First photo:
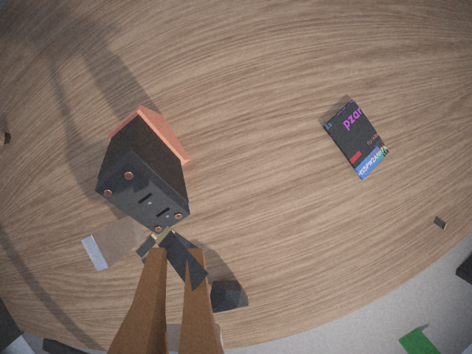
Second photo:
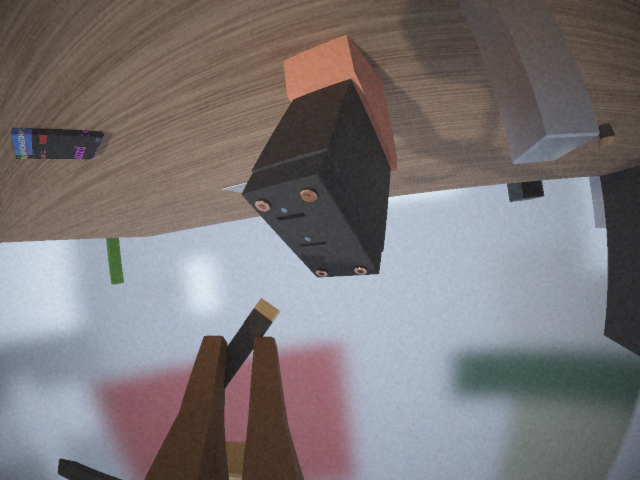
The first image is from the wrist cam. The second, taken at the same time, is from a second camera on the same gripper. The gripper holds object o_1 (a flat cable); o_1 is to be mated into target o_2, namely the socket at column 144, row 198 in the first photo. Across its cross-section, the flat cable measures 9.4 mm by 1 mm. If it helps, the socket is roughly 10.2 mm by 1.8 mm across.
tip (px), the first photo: (161, 233)
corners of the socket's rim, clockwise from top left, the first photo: (137, 202), (150, 193), (152, 194), (139, 204)
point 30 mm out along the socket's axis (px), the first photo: (145, 243)
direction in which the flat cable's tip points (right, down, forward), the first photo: [-0.63, -0.31, 0.71]
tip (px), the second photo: (270, 304)
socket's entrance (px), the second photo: (313, 244)
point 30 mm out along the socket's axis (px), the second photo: (291, 325)
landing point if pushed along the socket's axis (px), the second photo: (291, 238)
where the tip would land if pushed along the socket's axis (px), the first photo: (158, 197)
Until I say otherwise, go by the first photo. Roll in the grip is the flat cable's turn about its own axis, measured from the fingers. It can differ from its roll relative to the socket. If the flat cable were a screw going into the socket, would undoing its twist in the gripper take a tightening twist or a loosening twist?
It would take a tightening twist of 35.1 degrees.
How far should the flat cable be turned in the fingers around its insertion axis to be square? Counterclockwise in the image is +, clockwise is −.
-35.1°
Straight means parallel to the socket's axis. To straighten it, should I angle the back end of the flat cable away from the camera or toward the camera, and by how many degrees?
Away from the camera, 17.9 degrees
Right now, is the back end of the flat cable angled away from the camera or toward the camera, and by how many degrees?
Toward the camera, 17.9 degrees
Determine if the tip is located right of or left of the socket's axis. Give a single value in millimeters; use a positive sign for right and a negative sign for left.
7.9
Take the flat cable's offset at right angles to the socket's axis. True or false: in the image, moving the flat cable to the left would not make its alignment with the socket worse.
True
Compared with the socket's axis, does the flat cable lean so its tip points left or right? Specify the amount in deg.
17.9° left
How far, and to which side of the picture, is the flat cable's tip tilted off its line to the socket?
17.9° to the left
